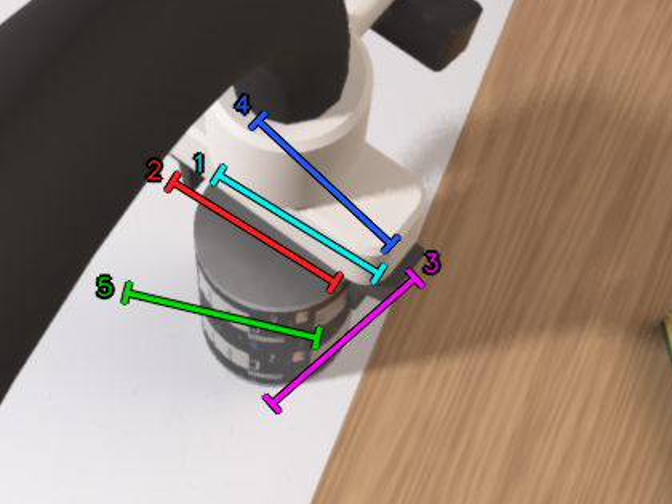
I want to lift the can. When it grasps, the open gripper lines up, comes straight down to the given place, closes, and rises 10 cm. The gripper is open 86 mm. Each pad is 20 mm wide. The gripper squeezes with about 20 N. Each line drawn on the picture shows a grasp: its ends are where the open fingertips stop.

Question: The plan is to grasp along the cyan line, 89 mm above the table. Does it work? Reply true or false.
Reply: true
